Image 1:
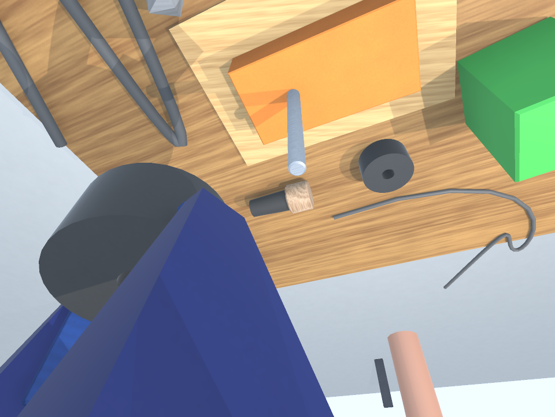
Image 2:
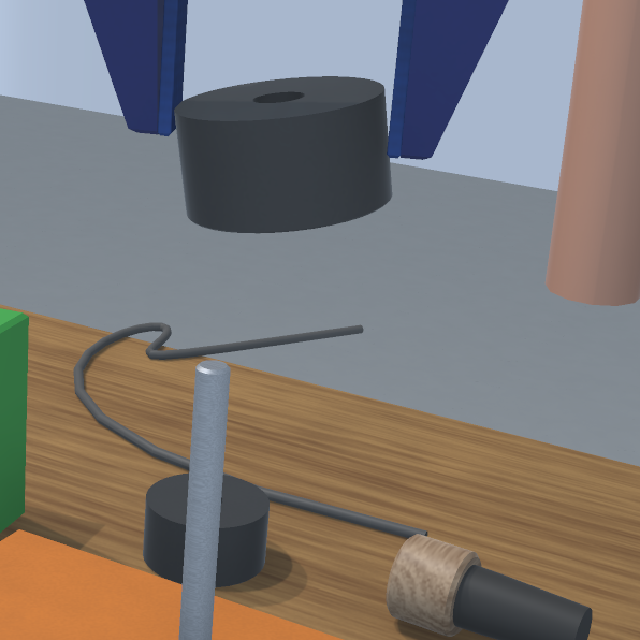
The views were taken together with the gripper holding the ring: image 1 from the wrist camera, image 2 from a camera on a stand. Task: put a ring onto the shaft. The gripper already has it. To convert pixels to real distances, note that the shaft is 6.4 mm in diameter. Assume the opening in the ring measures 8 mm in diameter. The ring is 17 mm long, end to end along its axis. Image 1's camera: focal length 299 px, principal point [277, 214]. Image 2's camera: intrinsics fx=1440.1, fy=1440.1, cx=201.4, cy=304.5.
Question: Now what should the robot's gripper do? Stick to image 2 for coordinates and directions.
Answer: Tilt the ring's back end 10 deg right, pivoting on its leading end. Shift the ring 10.6 mm left and 34.0 mm farther from the camera. Then push it straight on.
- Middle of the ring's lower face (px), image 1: [160, 225]
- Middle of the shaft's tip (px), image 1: [297, 169]
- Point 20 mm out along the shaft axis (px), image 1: [299, 209]
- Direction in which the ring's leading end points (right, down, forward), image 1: [-0.09, -0.61, 0.79]
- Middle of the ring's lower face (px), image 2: [288, 204]
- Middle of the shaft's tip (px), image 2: [213, 364]
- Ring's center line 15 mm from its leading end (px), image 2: [279, 107]
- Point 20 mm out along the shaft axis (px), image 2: [220, 261]
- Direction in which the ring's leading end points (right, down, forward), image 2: [0.11, 0.94, 0.31]
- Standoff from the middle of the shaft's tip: 40.2 mm
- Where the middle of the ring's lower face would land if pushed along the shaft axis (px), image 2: [269, 444]
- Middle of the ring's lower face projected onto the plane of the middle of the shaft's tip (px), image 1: [196, 131]
